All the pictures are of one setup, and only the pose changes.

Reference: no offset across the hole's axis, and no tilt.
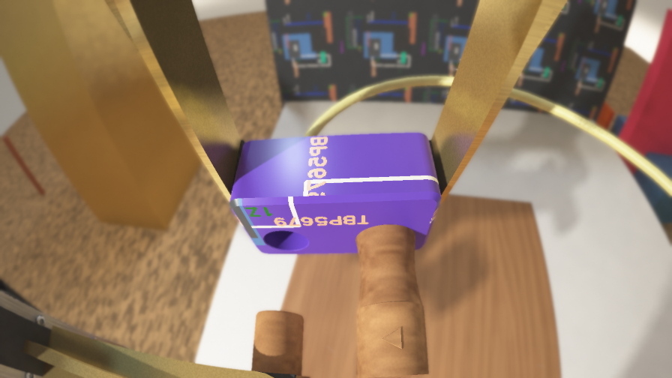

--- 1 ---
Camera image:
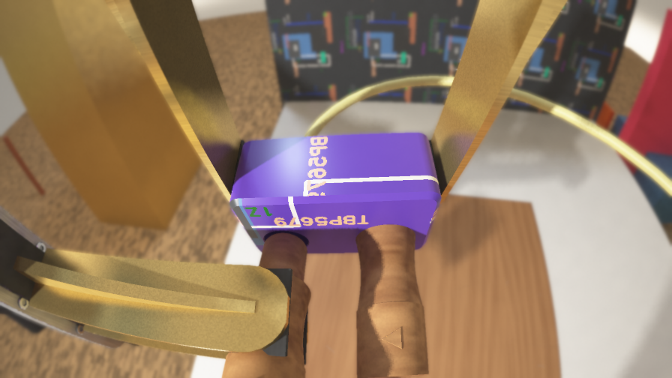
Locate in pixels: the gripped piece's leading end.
(285, 248)
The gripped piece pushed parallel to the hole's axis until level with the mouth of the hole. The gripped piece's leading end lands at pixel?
(286, 241)
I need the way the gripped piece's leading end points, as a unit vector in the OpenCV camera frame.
[0.02, -0.57, 0.82]
